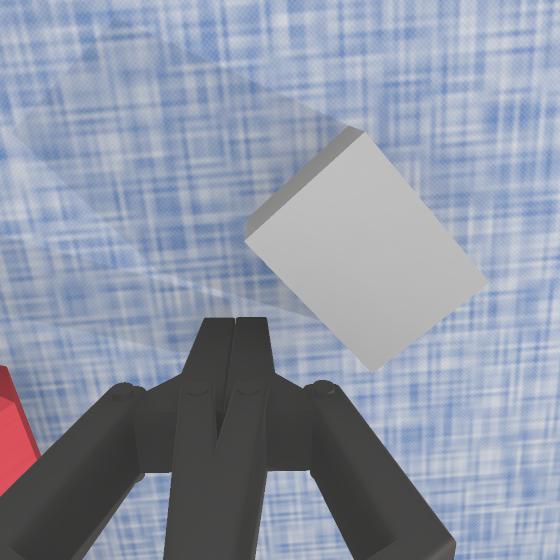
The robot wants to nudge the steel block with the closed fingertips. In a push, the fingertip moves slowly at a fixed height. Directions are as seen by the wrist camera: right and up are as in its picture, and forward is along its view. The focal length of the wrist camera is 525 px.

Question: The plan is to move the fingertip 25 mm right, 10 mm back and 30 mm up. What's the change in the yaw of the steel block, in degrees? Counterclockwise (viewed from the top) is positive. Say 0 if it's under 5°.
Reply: -19
